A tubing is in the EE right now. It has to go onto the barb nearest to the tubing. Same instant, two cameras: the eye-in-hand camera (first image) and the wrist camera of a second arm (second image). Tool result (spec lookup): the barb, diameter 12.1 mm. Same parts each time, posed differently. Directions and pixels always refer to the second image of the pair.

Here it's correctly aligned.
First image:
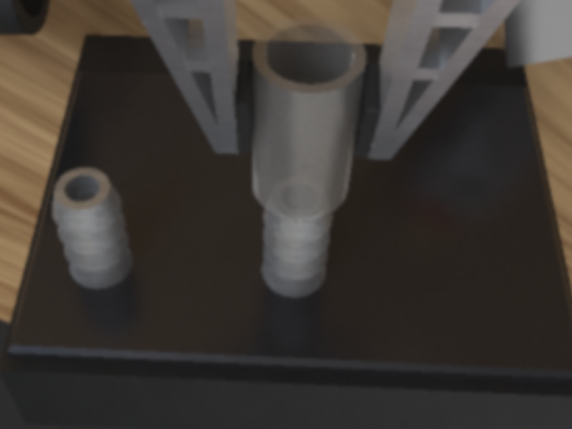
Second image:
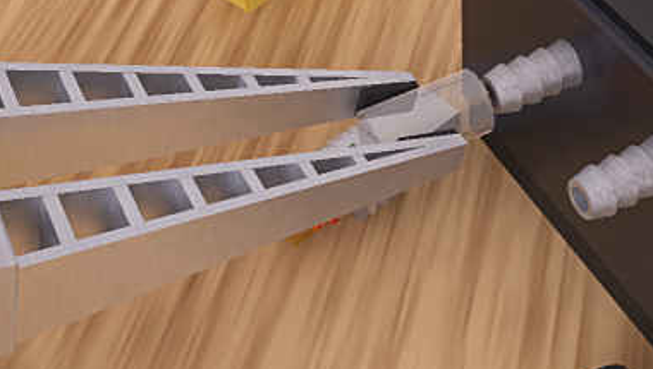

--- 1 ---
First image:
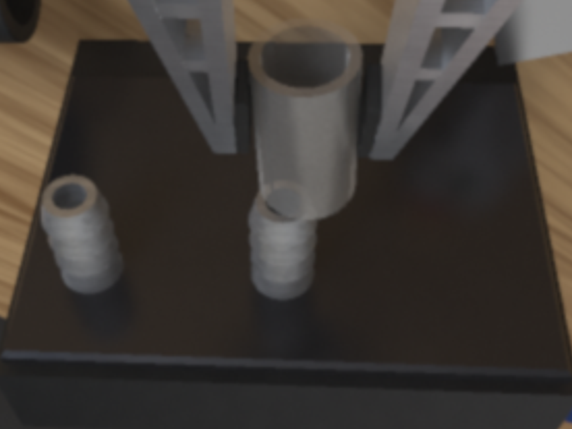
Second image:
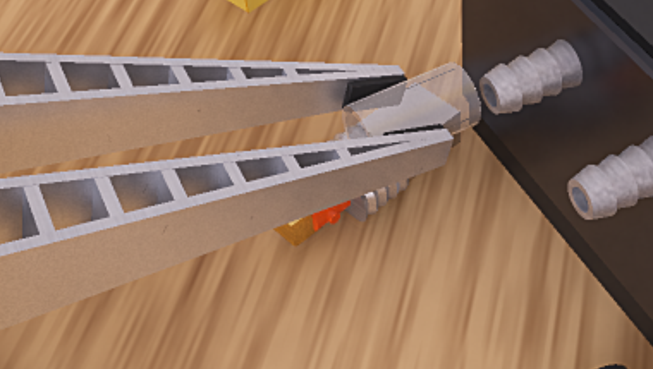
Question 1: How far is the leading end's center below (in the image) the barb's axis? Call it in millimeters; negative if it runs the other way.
-2.9

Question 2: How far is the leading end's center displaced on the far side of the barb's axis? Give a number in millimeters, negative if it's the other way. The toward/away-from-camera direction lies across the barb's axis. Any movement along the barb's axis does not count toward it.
+2.8

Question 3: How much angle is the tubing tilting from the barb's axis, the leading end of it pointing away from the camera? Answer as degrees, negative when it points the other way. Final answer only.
+2.4
